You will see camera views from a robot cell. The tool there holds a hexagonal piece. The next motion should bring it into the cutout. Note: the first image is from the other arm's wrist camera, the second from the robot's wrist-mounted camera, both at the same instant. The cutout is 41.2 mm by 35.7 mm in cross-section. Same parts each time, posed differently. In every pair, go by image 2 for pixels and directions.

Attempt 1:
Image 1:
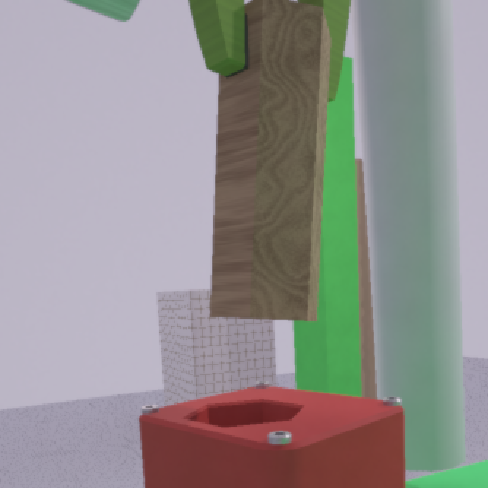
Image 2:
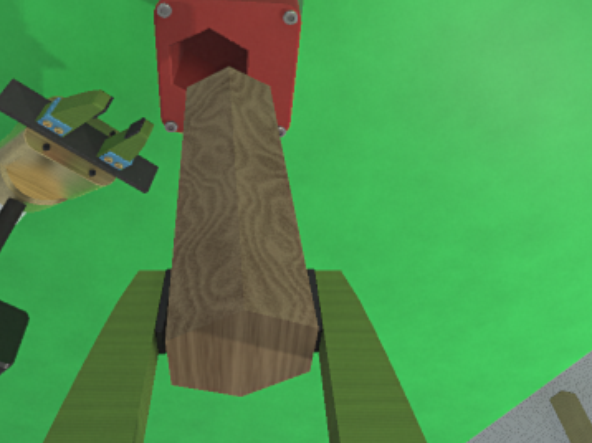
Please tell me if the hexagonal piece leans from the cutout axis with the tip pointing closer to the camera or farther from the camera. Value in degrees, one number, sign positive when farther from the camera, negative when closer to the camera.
-0.7
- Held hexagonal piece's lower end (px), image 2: [228, 106]
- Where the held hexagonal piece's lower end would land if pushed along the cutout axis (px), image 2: [233, 69]
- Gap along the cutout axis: 31.0 mm

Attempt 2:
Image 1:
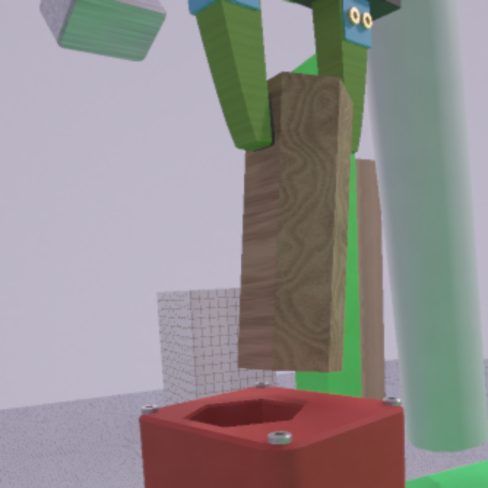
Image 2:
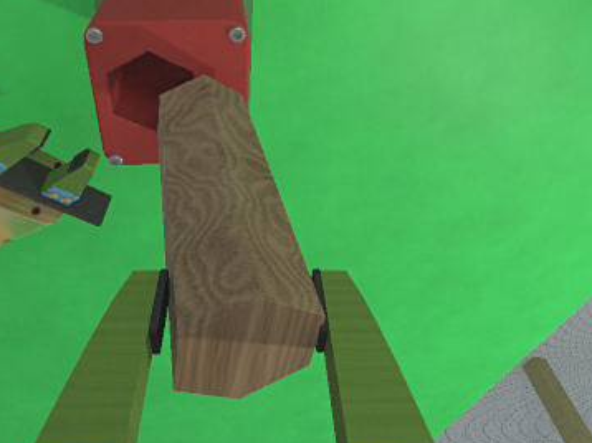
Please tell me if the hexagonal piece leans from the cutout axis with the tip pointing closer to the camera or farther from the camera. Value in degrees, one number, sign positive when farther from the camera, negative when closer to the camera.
2.2
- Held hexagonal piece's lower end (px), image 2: [200, 115]
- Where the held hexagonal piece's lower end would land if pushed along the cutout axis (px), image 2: [200, 99]
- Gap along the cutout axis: 12.0 mm

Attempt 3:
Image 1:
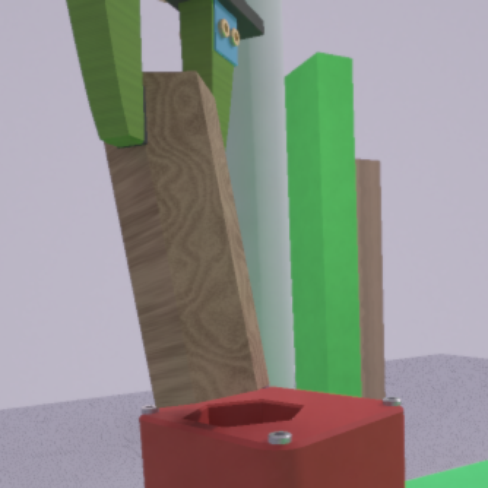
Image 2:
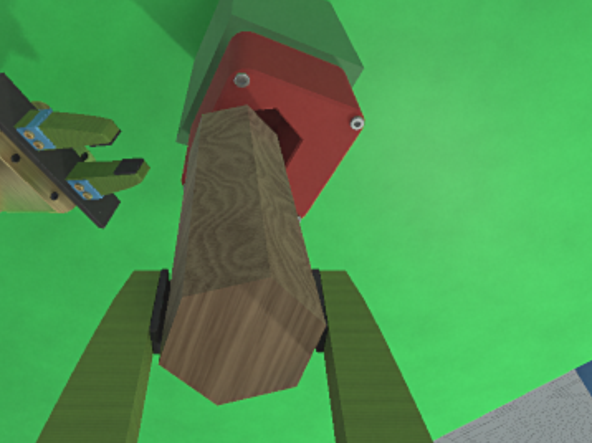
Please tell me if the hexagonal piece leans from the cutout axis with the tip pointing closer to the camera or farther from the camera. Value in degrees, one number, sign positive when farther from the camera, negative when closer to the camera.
9.9
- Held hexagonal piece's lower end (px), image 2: [233, 144]
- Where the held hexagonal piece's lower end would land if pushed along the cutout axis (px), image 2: [233, 134]
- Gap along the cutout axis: 7.5 mm

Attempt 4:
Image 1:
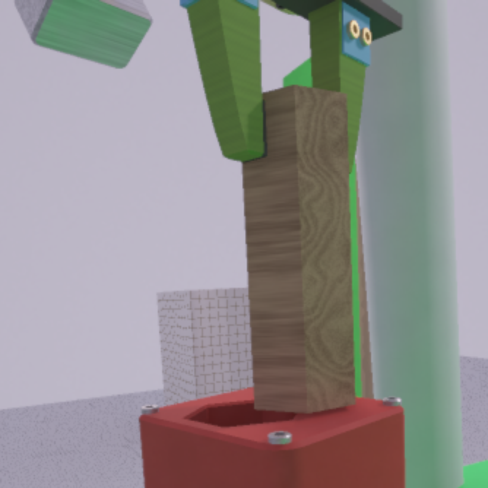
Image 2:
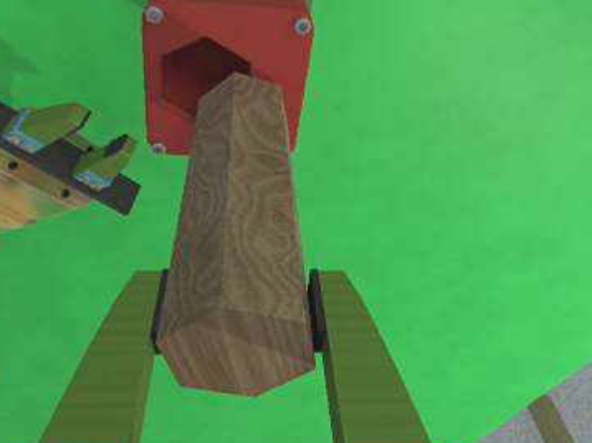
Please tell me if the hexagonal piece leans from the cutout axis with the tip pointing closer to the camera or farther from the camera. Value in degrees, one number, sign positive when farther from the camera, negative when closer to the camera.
0.0
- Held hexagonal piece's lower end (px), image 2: [244, 111]
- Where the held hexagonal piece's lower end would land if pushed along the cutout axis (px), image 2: [244, 108]
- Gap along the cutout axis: 2.0 mm

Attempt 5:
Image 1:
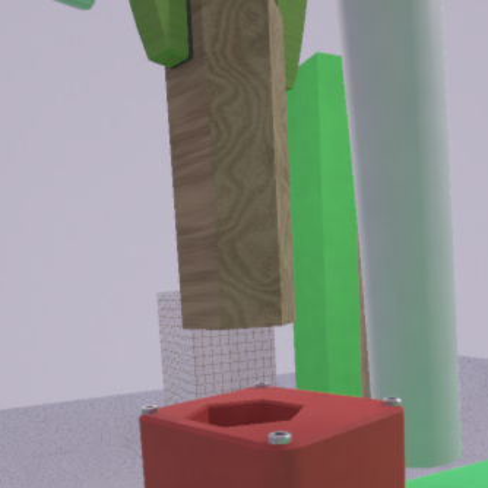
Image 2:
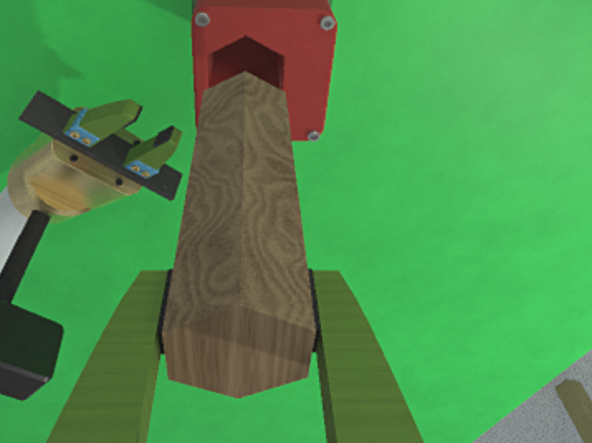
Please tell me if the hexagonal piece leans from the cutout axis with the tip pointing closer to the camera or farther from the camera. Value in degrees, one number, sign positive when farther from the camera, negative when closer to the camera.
0.0
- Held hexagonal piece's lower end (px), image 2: [244, 111]
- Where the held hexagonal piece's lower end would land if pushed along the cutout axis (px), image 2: [245, 75]
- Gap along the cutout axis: 29.8 mm
